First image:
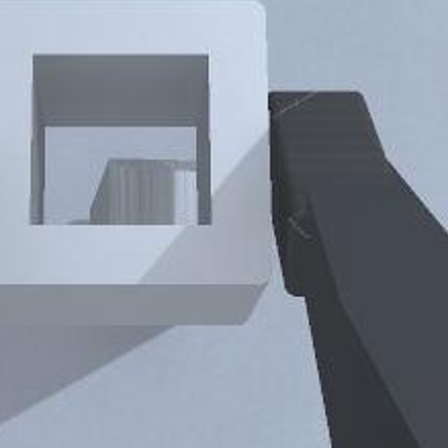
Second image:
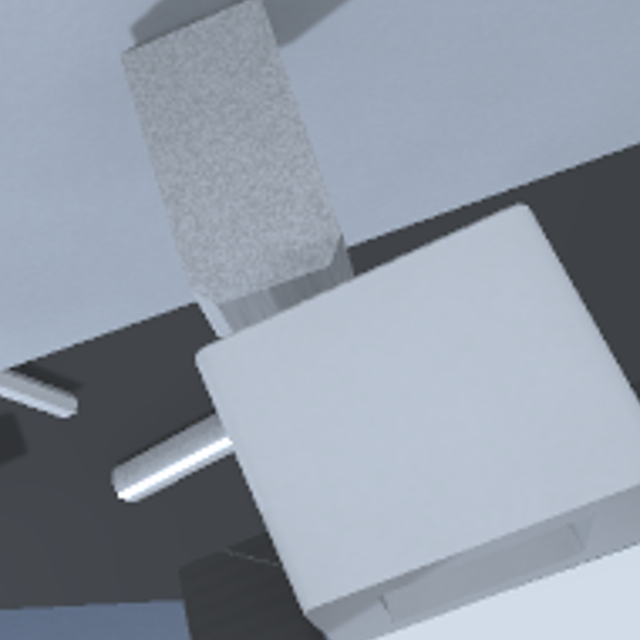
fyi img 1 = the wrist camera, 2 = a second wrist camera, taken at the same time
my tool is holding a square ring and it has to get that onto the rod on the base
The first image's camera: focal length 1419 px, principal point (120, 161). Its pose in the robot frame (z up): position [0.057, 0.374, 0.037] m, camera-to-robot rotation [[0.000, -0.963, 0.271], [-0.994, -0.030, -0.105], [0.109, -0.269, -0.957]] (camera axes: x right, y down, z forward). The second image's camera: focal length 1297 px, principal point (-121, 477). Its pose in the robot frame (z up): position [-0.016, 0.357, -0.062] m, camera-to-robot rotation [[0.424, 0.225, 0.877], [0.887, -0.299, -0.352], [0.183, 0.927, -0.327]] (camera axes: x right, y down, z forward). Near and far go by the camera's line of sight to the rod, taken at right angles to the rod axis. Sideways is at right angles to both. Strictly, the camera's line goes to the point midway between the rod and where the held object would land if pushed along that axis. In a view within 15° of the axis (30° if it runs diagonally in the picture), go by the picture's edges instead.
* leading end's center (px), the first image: (120, 199)
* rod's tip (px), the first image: (170, 213)
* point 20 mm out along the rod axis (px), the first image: (202, 161)
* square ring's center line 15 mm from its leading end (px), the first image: (120, 159)
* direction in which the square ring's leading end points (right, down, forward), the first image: [0.00, 0.27, 0.96]
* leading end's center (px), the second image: (367, 332)
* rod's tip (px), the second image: (281, 305)
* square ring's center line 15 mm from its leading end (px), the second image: (447, 495)
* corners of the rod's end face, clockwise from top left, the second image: (217, 305), (329, 265), (342, 304), (237, 340)
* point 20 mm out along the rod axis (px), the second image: (352, 525)
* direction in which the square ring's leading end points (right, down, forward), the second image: [-0.28, -0.89, 0.36]
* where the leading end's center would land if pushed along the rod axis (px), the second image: (350, 281)
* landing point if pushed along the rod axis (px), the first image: (115, 211)
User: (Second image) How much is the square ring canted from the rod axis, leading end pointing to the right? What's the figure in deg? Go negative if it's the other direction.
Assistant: -6
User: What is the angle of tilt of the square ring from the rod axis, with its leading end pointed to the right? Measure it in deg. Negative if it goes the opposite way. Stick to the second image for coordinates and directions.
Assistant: -6
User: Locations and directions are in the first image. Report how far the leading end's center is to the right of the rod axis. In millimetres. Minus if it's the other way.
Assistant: -5.2
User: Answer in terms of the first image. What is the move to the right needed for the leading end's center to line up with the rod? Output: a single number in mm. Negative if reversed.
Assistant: 5.2
